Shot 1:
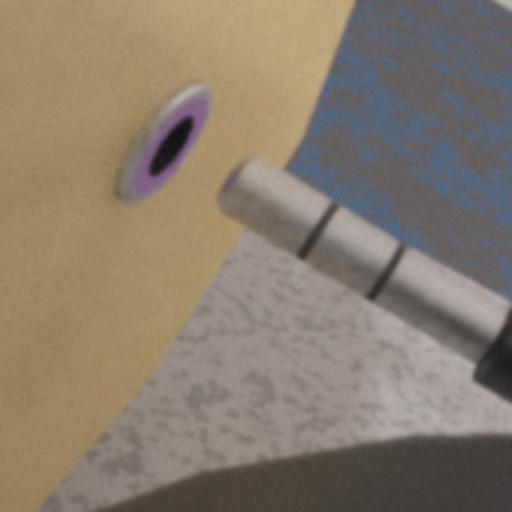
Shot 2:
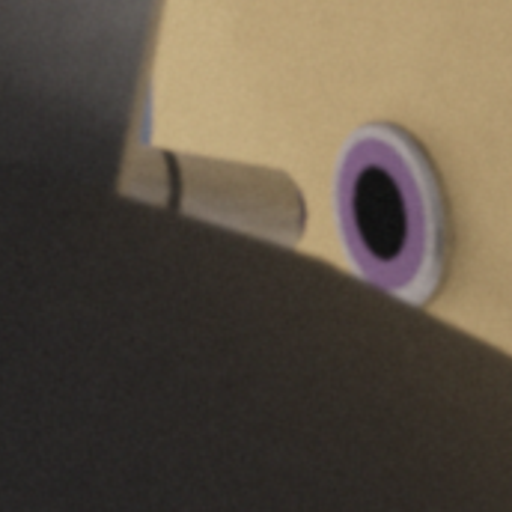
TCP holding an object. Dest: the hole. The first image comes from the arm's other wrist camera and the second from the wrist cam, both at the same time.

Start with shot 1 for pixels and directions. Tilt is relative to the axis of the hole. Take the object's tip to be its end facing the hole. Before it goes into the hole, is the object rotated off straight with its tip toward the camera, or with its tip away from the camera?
It's rotated with its tip toward the camera.

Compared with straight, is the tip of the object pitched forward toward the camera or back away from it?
The tip is pitched forward toward the camera.

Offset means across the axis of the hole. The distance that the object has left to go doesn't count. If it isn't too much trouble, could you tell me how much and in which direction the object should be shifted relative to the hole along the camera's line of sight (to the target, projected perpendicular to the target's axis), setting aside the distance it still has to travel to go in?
0.6 mm away from the camera

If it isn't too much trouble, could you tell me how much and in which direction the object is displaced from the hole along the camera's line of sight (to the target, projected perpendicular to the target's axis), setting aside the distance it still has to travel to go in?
0.6 mm toward the camera
